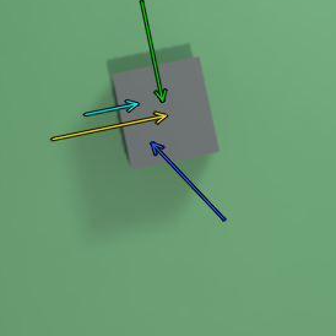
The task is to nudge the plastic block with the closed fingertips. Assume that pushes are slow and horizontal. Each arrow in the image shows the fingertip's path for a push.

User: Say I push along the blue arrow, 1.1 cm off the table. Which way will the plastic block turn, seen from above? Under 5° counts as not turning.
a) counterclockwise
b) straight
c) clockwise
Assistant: c
